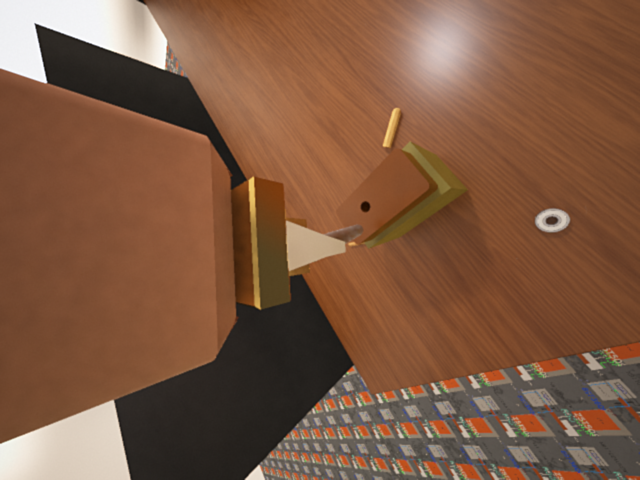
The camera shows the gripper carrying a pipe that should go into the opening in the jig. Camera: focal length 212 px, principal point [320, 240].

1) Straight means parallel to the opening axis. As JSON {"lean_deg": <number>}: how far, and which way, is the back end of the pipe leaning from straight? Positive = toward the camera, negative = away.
{"lean_deg": 22}
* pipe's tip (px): [357, 230]
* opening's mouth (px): [365, 206]
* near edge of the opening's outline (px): [370, 205]
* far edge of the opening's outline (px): [360, 207]
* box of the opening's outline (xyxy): [360, 201, 370, 212]
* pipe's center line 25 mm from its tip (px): [351, 232]
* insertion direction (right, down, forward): [0.67, -0.15, 0.73]
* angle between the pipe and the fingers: 24 degrees
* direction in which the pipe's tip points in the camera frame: [0.35, -0.13, 0.93]
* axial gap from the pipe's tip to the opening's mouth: 21.0 mm
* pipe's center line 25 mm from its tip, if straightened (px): [341, 233]
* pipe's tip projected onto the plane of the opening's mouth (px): [369, 227]
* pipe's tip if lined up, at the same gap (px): [353, 207]
